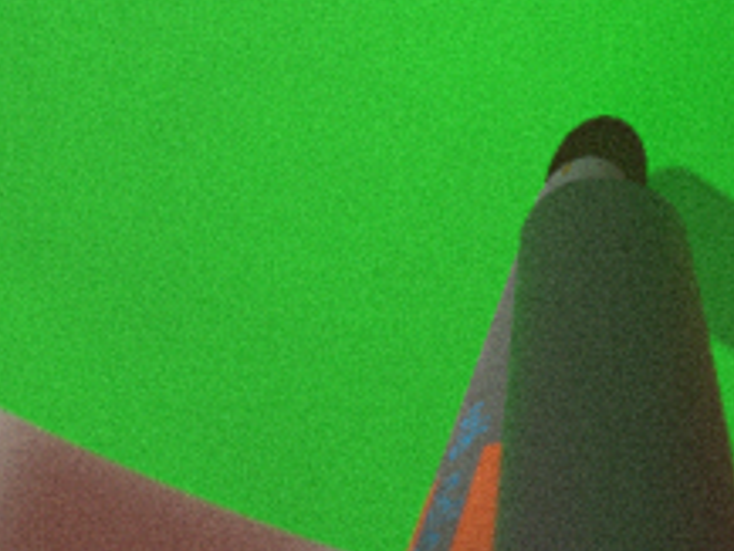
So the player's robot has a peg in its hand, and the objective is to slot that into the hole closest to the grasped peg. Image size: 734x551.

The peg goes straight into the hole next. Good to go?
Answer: Yes. It's lined up and straight, so push it straight in.
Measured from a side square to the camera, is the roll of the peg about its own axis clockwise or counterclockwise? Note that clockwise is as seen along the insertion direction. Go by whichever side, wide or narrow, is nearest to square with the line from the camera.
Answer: clockwise
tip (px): (580, 228)
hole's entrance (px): (595, 184)
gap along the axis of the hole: 10.4 mm
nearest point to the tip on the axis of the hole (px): (584, 229)
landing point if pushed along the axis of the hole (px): (592, 183)
